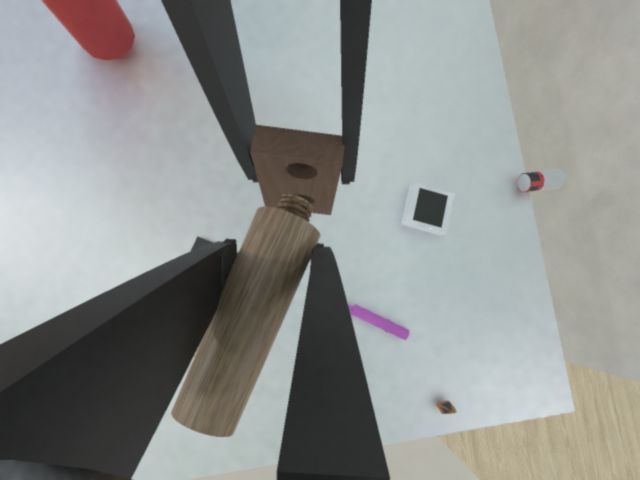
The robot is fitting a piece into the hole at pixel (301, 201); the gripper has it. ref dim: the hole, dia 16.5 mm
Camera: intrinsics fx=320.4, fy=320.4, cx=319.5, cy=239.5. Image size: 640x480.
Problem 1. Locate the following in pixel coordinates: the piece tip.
(297, 203)
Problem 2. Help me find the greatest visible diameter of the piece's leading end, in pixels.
33 px
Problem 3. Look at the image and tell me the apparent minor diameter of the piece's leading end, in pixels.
12 px
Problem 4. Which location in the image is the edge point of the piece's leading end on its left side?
(282, 197)
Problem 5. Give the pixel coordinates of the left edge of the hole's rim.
(288, 199)
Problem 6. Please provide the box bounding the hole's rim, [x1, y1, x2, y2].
[288, 195, 314, 206]
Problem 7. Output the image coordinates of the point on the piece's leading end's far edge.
(296, 209)
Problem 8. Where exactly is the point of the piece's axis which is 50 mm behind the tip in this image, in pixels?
(251, 310)
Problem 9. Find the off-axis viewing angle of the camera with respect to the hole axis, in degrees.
65.4°
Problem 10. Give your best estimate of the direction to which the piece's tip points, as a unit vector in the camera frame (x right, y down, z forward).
[0.35, -0.89, 0.30]
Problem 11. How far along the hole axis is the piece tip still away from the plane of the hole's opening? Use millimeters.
26.0 mm
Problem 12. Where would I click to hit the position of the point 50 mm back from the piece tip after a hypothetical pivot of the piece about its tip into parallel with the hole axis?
(280, 318)
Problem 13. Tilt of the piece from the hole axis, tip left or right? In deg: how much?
Right, 13.9°
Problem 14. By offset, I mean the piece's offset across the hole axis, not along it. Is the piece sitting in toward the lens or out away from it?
in
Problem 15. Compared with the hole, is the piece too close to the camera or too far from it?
Too close
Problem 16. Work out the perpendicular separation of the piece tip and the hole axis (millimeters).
54.2 mm
